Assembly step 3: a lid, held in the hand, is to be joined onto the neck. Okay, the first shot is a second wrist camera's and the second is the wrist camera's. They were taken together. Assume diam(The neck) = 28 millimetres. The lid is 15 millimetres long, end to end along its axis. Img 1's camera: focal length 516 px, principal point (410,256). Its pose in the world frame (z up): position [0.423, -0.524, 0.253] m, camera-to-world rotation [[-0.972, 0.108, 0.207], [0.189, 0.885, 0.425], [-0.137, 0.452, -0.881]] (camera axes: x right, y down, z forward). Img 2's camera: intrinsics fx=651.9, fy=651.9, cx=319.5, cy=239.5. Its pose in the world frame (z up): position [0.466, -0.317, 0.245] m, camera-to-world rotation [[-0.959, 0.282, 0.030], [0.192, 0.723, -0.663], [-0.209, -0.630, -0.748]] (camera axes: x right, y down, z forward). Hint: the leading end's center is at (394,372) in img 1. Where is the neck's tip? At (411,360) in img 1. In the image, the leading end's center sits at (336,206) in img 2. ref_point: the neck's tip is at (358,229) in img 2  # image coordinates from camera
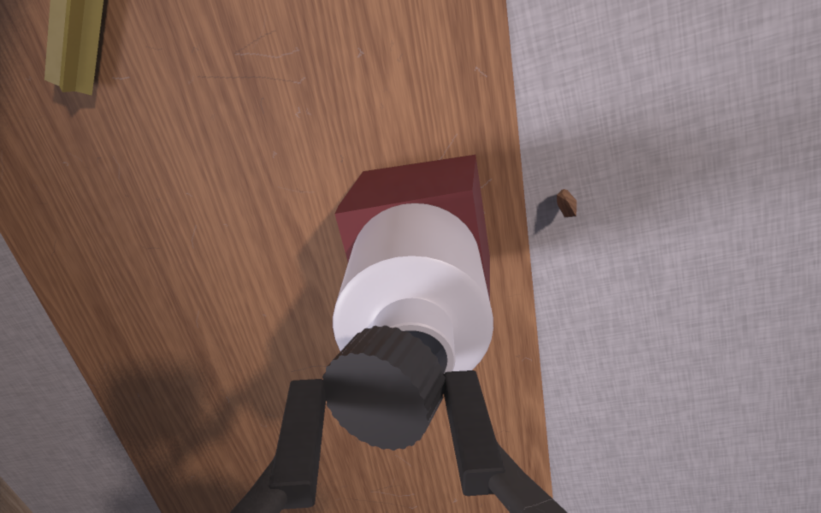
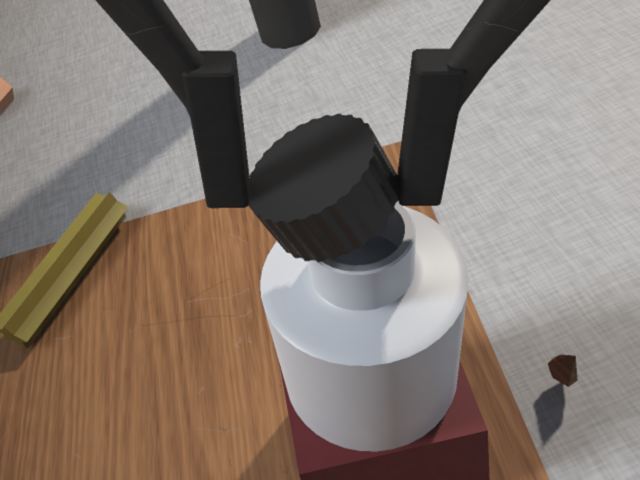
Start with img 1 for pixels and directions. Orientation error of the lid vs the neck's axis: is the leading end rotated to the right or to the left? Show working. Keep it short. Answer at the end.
Leading end at (394,372)
10 mm back along its center line: (380,392)
If it were straight, that would be at (392,394)
The difference has a component of 12.4 px to the left
At about 3.48 px/mm, that's 12.4 / 3.48 = 3.6 mm
Its back end leans asin(3.6 / 10) = 21° that way, so its leading end points to the right
So: right
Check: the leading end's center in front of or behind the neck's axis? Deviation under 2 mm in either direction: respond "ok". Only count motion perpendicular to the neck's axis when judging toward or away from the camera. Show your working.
Img 1: leading end at (394,372), neck at (411,360)
Img 2: leading end at (336,206), neck at (358,229)
Let g be the gap along the axis, d the offset away from img 1's camera, and s the offset to the right in img 1
s ≈ -5.0 mm
In img 1 it looks 3.8 mm out along the axis: 0.61 g + 0.79 d + 0.02 s = 3.8
In img 2 it looks 6.1 mm out along the axis: 0.67 g - 0.74 d - 0.06 s = 6.1
Solving: g = 7.6 mm, d = -0.9 mm
So: ok
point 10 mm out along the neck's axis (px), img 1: (410,381)
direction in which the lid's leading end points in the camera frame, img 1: [0.38, -0.40, 0.83]
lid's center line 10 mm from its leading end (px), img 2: (317,179)
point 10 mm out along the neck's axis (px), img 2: (356,201)
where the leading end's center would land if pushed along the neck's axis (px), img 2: (338,227)
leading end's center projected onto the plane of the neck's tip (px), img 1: (395,357)
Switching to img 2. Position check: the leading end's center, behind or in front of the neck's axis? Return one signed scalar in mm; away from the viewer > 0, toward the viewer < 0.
1.4
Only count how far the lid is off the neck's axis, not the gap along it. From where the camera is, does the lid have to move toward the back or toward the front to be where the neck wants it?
front
